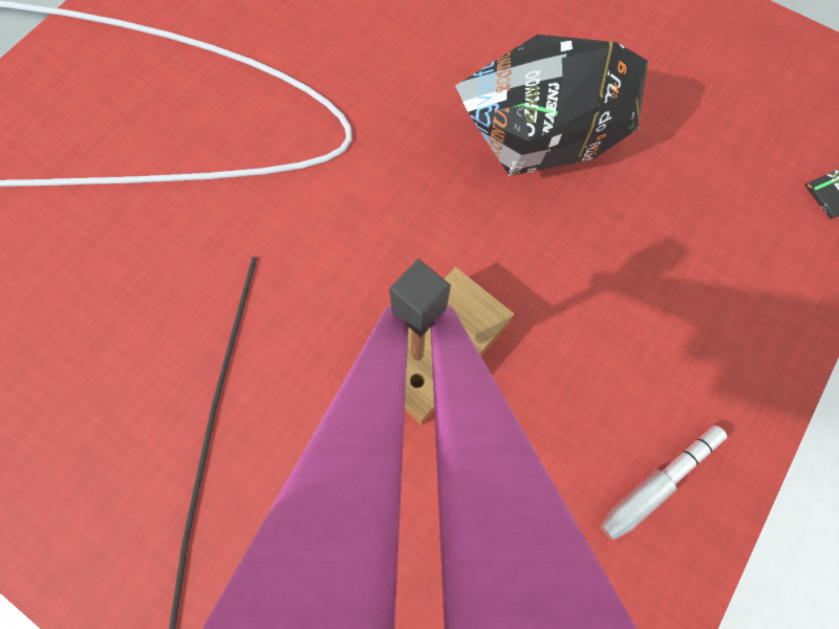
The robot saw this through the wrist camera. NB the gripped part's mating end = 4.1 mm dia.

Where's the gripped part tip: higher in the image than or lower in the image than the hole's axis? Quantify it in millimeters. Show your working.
Tip at (417, 354), hole at (417, 380)
Gap along the axis ≈ 24.0 mm
Pushed straight in, it lands at (417, 369)
Its miss has a component of 11.5 px toward the top of the picture
Scale that way ≈ 2.7 px/mm
Offset = 11.5 / 2.7 = 4.3 mm
Answer: higher, 4.3 mm
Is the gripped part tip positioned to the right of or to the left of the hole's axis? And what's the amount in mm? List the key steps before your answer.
Tip at (417, 354), hole at (417, 380)
Gap along the axis ≈ 24.0 mm
Pushed straight in, it lands at (417, 369)
Its miss has a component of 0.1 px to the right
Scale that way ≈ 2.73 px/mm
Offset = 0.1 / 2.73 = 0.0 mm
Answer: 0.0 mm
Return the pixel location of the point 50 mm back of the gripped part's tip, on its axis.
(419, 305)
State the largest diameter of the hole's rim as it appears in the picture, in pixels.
15 px
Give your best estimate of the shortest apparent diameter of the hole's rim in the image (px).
15 px
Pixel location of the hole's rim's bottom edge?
(417, 388)
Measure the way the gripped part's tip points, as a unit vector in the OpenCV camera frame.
[-0.01, 0.30, 0.95]
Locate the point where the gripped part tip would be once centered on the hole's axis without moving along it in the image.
(417, 367)
